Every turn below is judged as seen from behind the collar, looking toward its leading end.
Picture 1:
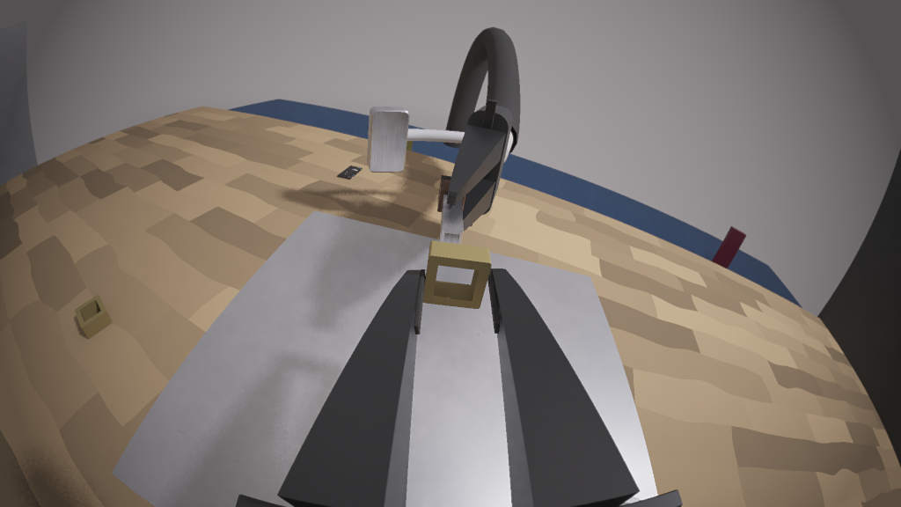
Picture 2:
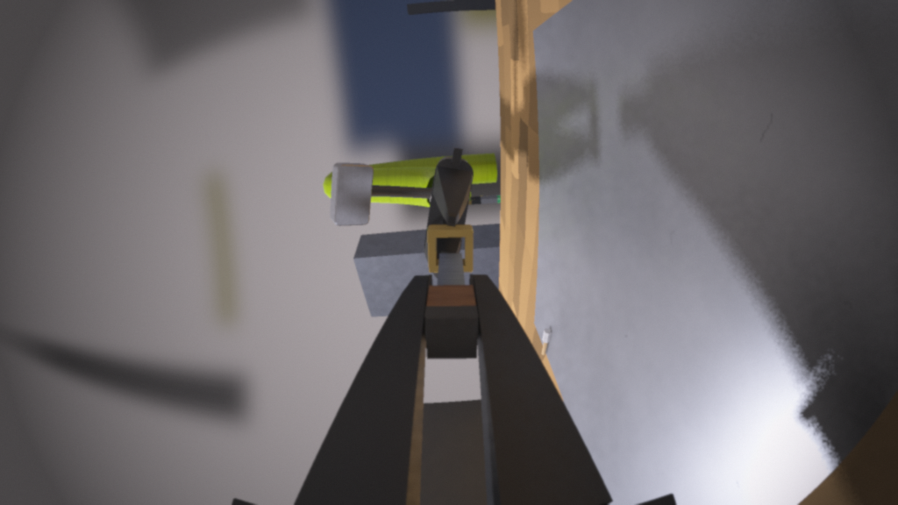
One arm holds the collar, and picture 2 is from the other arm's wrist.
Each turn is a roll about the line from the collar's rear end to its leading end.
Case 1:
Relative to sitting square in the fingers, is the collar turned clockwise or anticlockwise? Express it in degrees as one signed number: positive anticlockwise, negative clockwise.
-9.7
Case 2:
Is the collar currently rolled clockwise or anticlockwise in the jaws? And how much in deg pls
9.7° clockwise
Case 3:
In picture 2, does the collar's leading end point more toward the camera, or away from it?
Toward
